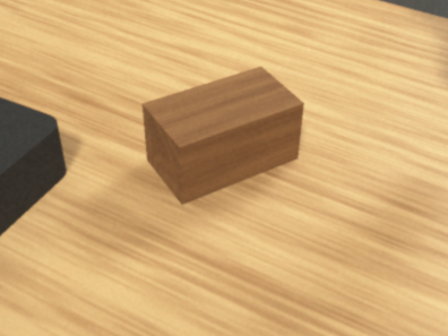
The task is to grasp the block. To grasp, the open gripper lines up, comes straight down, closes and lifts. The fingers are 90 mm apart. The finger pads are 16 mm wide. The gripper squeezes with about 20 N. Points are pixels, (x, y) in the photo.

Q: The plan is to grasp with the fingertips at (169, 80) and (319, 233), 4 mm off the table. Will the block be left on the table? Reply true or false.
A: false
